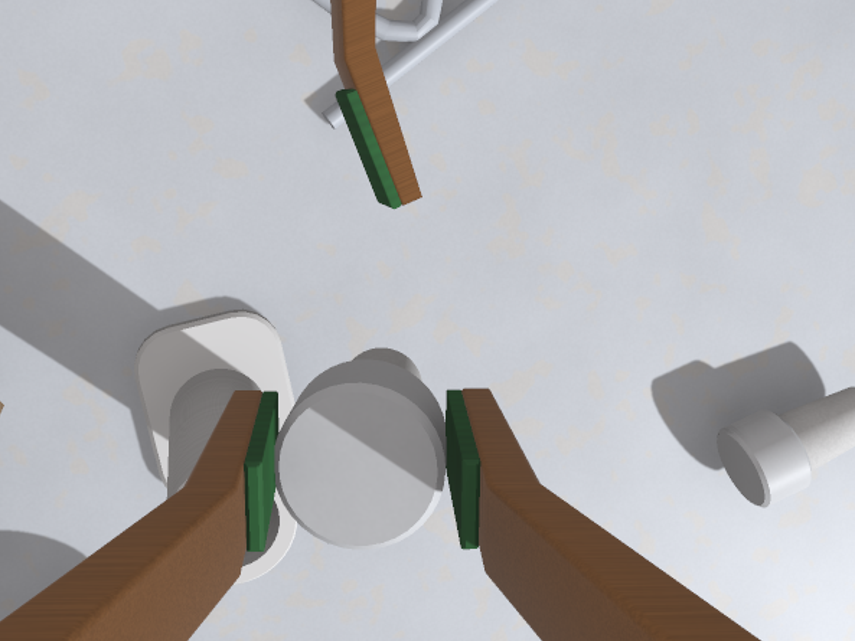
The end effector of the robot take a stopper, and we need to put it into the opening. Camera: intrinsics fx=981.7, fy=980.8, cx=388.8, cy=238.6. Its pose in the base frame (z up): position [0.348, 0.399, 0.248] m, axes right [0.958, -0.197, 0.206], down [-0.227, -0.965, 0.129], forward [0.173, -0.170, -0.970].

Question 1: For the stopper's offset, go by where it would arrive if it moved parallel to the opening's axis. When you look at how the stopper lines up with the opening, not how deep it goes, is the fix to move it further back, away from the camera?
Yes
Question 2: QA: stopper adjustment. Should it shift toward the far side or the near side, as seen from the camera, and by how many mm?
Far side, 17.9 mm
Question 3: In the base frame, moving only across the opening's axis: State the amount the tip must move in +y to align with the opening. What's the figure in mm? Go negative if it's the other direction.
-21.3
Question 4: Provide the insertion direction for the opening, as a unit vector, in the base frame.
[0.00, 0.00, -1.00]
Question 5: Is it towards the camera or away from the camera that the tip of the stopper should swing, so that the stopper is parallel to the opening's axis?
towards
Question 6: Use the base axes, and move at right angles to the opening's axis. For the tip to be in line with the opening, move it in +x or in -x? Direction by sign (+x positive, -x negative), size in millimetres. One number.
-29.6
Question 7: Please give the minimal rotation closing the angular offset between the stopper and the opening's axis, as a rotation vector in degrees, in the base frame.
[4, 16, 0]
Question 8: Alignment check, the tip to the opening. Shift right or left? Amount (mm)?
left, 31.7 mm
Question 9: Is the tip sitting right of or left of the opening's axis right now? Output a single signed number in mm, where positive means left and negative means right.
-31.7
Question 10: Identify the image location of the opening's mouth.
[232, 523]
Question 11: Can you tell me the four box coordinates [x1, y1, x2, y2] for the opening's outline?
[184, 478, 279, 568]
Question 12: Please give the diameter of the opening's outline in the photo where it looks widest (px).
96 px
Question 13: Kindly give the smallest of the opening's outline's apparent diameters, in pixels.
88 px
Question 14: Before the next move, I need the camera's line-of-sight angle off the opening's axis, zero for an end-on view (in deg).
24°
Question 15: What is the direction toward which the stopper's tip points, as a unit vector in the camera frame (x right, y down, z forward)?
[0.07, -0.12, 0.99]
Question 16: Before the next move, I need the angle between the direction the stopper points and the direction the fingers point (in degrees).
8°
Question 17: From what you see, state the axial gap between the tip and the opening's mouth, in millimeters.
11.9 mm
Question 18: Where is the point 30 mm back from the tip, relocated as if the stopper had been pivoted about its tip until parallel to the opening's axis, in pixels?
[425, 447]
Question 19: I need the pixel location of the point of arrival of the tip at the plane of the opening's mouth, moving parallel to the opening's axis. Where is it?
[368, 369]
